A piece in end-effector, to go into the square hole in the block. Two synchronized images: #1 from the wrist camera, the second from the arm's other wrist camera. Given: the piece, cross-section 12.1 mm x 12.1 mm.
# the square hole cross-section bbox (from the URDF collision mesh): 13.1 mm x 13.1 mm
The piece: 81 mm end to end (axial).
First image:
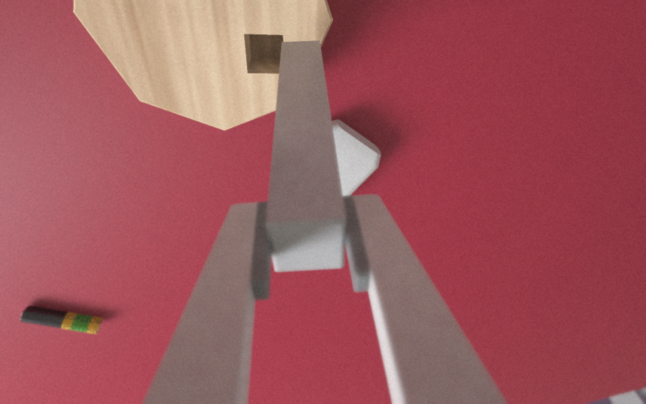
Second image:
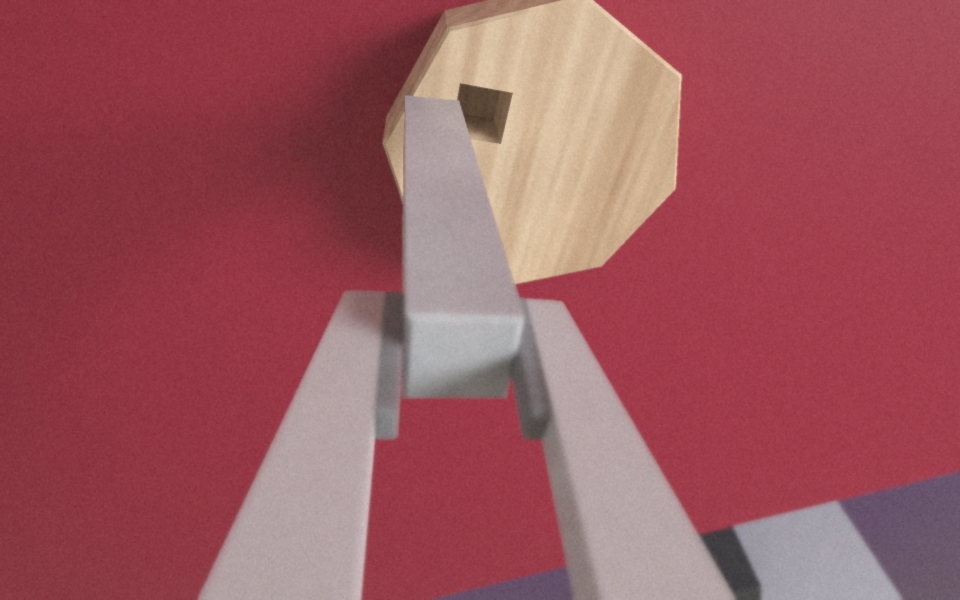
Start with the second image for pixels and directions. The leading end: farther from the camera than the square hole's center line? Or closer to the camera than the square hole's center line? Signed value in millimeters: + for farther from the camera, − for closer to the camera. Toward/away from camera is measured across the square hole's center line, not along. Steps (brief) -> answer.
The second image: leading end at [430, 124], square hole at [481, 114]
The first image: leading end at [301, 59], square hole at [264, 54]
Let g be the gap along the axis, d the offset away from the second image's camera, and s the offset to the right in the second image
s ≈ -12.5 mm
In the second image it looks -1.0 mm out along the axis: 0.35 g + 0.93 d + 0.12 s = -1.0
In the first image it looks -1.2 mm out along the axis: 0.29 g - 0.83 d + 0.47 s = -1.2
Solving: g = 8.5 mm, d = -2.7 mm
=> -2.7
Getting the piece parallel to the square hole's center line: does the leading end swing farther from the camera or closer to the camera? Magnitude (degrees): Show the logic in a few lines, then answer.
Leading end at [430, 124]
50 mm back along its center line: [443, 225]
If it were straight, that would be at [433, 240]
The difference has a component of 13.7 px closer to the camera
At about 5.48 px/mm, that's 13.7 / 5.48 = 2.5 mm
Its tail end leans asin(2.5 / 50) = 3° that way, so its leading end points farther from the camera
=> closer, 3°
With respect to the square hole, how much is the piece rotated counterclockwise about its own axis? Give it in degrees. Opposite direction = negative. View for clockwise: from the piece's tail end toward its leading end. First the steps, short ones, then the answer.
Across its leading end, its midline runs from [406, 122] to [453, 126]
Matched to the square hole, that would run from [406, 120] to [453, 127]
So it's rolled about 4° counterclockwise
=> 4
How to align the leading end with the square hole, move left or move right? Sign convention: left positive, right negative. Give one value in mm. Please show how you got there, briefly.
Leading end at [430, 124], square hole at [481, 114]
Gap along the axis ≈ 8.7 mm
Pushed straight in, it lands at [430, 111]
Its miss has a component of 50.4 px left
Scale that way ≈ 4.04 px/mm
Offset = 50.4 / 4.04 = 12.5 mm
=> -12.5
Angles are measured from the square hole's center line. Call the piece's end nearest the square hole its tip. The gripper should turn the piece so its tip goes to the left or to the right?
So the tip goes to the right.
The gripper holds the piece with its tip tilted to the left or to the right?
The tip is tilted to the left.
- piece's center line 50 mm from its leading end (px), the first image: [304, 142]
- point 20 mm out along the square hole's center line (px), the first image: [261, 74]
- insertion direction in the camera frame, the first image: [-0.08, -0.63, 0.77]
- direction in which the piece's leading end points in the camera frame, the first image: [-0.06, -0.68, 0.73]
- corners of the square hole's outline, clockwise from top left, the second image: [459, 83], [512, 92], [501, 144], [451, 135]
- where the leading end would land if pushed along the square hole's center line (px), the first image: [300, 51]
